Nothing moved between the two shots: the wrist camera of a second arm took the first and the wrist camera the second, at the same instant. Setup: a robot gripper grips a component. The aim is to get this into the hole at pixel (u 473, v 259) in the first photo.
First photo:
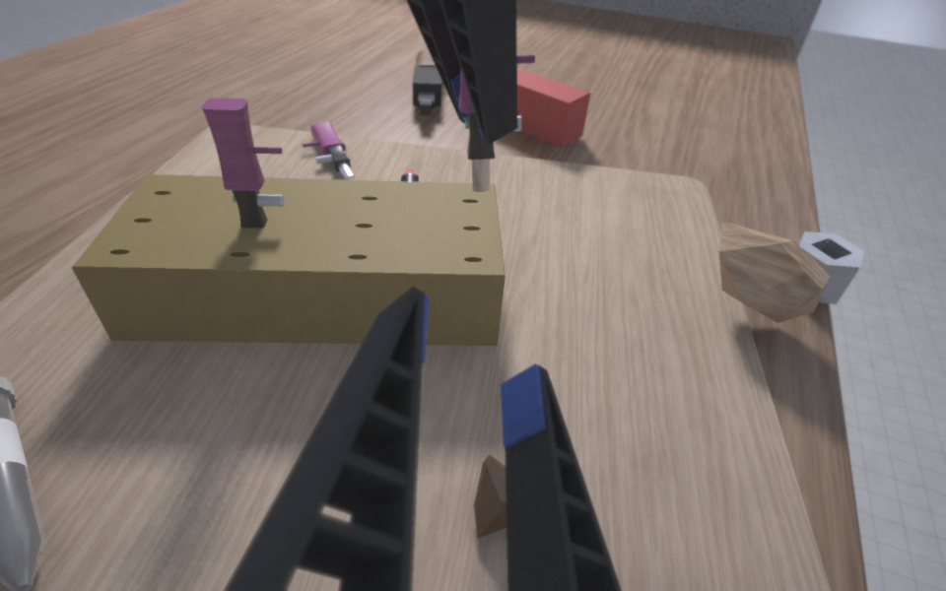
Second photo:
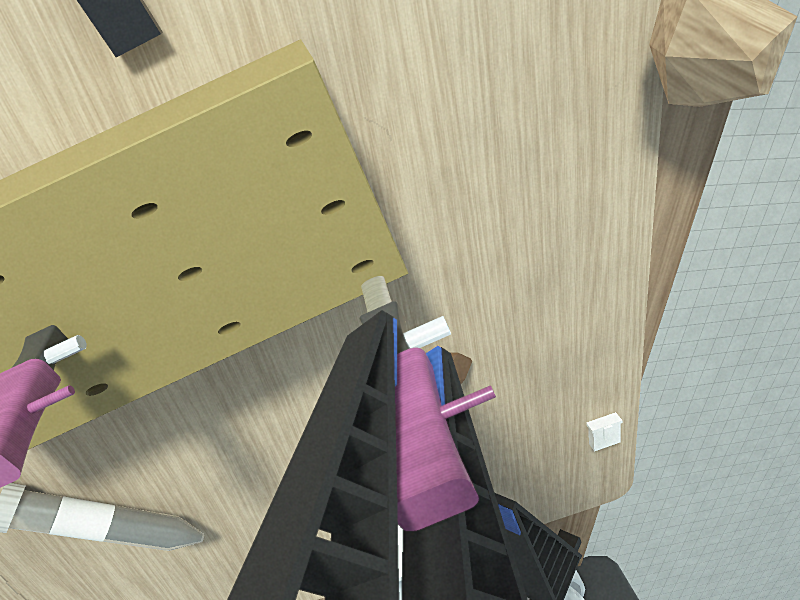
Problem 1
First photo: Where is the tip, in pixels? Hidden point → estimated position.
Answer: [480, 190]
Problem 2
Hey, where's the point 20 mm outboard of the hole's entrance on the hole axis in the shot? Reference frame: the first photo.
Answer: [476, 216]
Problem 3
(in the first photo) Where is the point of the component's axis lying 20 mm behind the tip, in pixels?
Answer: [481, 142]
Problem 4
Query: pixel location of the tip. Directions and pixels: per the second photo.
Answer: [372, 281]
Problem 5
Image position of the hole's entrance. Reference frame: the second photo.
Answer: [362, 266]
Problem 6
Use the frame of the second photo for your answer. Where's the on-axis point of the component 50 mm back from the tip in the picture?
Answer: [414, 434]
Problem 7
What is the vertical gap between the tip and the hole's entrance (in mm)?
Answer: 25.4 mm
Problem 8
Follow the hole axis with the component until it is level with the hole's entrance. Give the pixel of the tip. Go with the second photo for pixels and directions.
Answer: [356, 239]
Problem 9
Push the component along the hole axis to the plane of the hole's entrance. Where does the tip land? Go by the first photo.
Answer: [477, 245]
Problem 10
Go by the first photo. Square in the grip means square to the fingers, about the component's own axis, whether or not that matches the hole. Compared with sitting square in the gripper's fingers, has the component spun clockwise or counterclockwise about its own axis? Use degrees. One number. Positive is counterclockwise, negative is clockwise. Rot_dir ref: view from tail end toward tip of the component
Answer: -25
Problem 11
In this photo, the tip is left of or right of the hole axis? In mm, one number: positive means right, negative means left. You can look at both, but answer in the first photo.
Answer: 1.2
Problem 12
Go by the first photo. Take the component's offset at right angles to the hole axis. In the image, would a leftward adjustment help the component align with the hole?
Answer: Yes
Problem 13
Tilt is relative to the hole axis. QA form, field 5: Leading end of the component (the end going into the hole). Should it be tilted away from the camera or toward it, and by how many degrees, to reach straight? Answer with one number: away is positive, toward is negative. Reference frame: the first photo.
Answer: -5°
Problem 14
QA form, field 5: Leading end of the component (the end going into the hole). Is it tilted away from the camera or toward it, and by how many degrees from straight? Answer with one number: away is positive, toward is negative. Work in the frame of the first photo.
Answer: 5°
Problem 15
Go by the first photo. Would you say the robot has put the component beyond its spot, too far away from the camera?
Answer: Yes
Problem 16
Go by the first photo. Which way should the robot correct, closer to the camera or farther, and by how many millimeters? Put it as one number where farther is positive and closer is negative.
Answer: -9.2 mm
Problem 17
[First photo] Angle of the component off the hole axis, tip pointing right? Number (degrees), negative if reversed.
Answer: 3
